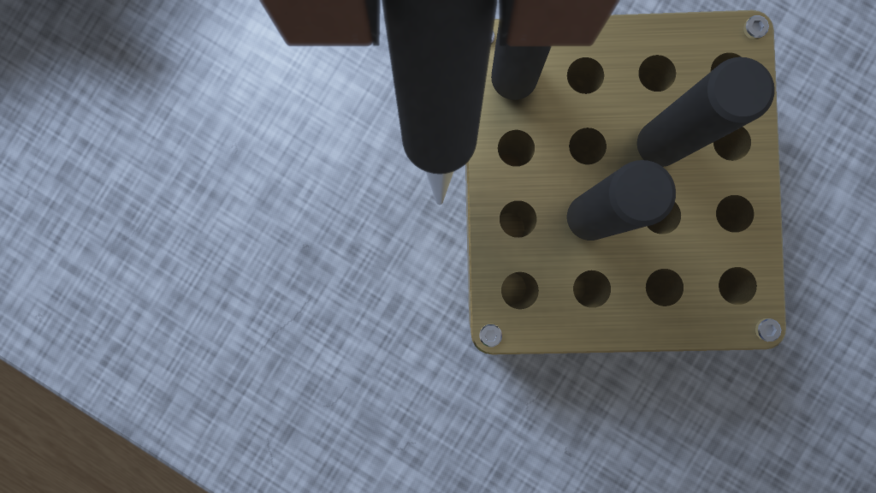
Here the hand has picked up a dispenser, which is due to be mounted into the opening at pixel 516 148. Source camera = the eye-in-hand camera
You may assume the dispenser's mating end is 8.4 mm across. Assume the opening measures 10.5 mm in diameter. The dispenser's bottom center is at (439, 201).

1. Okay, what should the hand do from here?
Swing the dispenser's upper end 10.1 degrees down in the image, pivoting on its bottom. Move the dispenser 20.5 mm right and 18.7 mm up in the image. Then guide it straight in.
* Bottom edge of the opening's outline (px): (516, 166)
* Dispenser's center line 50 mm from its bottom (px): (439, 113)
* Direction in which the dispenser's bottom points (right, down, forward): [0.00, 0.21, 0.98]
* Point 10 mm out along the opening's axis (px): (519, 141)
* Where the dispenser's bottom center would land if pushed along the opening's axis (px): (443, 214)
